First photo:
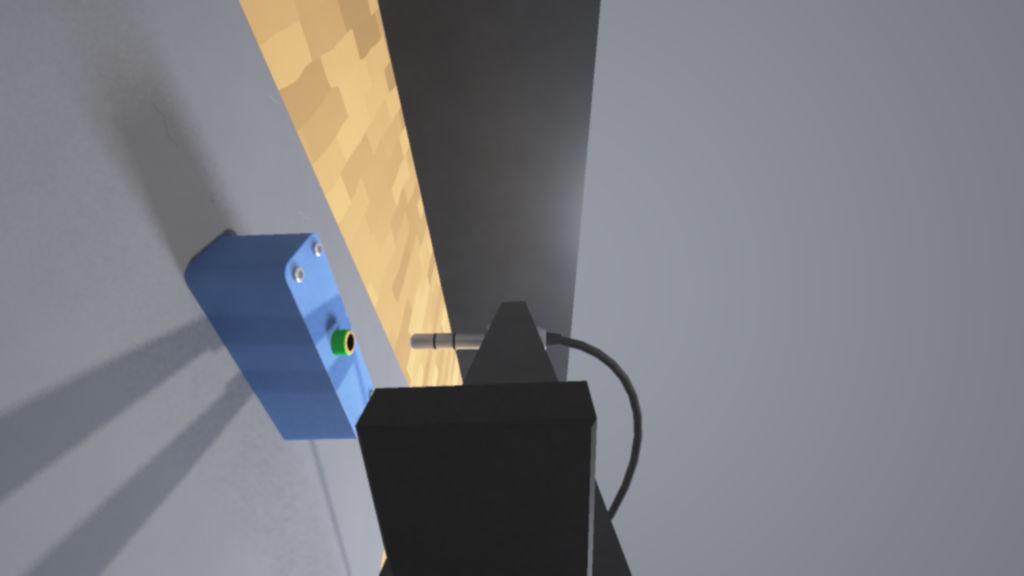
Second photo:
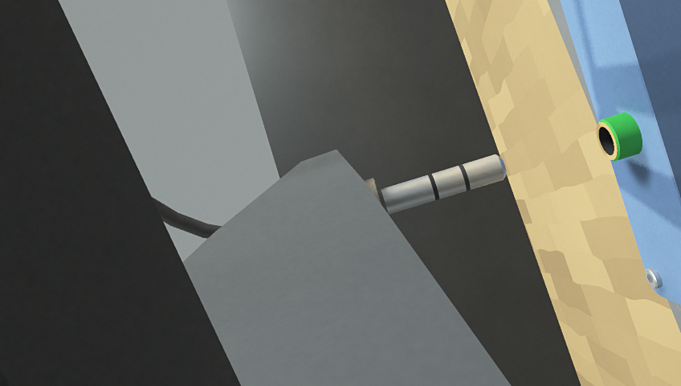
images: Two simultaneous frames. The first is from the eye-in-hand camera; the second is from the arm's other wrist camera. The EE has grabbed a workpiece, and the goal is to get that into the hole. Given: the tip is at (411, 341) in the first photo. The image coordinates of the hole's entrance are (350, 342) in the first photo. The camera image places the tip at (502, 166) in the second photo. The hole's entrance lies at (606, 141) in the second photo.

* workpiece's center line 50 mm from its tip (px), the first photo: (539, 339)
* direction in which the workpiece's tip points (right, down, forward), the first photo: [-1.00, 0.02, 0.02]
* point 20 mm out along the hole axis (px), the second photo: (521, 168)
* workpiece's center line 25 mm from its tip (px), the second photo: (401, 196)
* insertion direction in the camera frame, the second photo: [0.95, -0.31, -0.09]
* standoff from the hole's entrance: 23.6 mm
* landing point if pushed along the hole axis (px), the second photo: (602, 134)
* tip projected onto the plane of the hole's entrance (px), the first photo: (352, 343)

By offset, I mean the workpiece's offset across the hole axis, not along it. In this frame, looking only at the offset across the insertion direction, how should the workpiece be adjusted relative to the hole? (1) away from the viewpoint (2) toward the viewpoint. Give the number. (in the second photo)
2

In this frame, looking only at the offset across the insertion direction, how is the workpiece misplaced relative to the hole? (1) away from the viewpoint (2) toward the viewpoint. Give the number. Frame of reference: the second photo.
1

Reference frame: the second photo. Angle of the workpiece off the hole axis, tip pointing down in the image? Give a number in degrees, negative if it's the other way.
1

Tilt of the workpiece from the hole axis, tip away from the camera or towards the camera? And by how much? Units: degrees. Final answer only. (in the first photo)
0°

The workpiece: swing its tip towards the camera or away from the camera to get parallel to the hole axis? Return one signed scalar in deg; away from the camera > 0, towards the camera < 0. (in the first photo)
0

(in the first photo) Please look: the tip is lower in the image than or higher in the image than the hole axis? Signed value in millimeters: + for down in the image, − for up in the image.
0.5
